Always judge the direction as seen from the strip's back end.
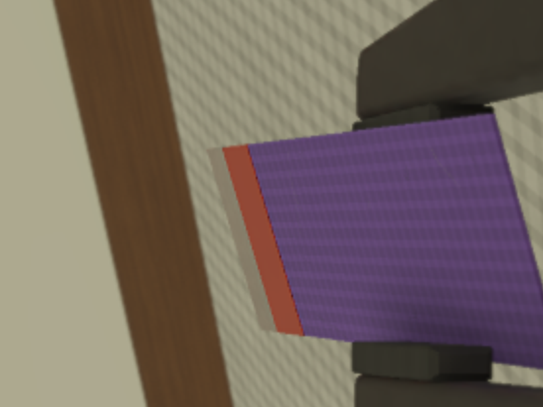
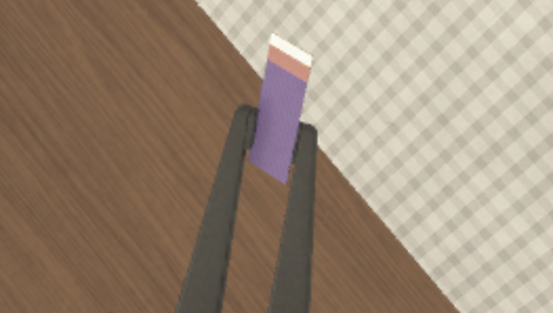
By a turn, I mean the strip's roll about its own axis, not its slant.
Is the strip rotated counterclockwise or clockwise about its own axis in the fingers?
Counterclockwise
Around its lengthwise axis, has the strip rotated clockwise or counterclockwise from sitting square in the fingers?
Counterclockwise
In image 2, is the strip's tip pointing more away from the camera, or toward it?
Toward
